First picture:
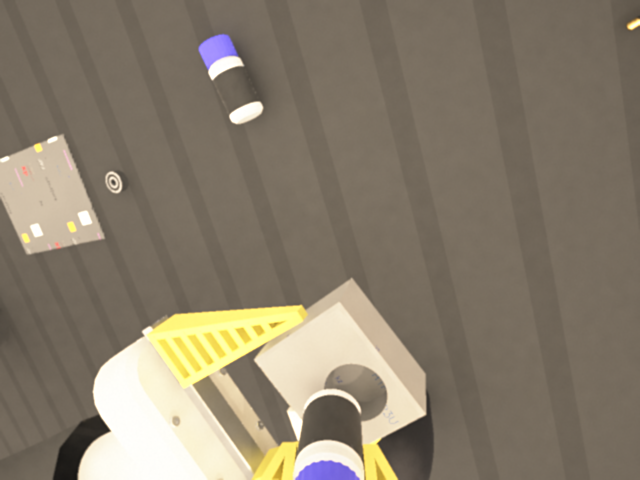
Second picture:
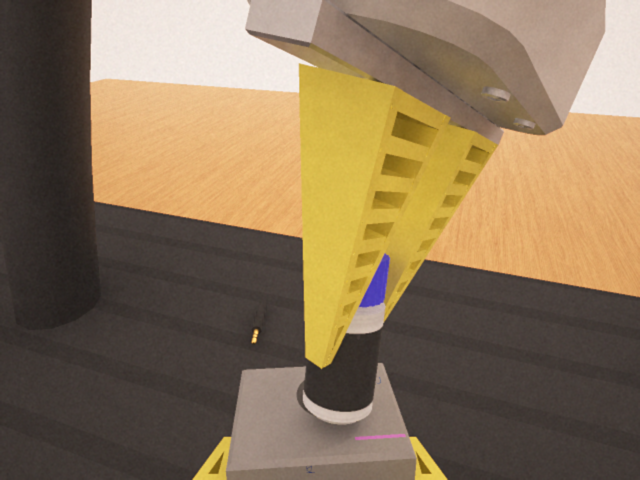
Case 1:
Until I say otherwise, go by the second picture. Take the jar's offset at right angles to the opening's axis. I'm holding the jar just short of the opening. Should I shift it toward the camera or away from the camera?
I should shift it away from the camera.
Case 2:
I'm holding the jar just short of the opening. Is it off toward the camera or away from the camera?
It's off toward the camera.
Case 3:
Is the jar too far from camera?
No
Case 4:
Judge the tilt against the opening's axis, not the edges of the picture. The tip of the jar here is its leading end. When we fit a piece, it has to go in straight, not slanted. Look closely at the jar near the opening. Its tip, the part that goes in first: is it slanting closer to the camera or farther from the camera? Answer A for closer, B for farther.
A
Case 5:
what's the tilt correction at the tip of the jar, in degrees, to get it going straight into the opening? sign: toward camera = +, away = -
-8°
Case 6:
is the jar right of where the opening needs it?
yes
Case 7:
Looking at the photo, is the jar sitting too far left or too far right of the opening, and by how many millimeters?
Too far right, 1 mm
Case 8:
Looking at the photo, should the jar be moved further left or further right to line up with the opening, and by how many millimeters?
Further left, 1 mm
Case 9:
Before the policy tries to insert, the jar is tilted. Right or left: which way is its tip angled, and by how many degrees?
Left, 6 degrees
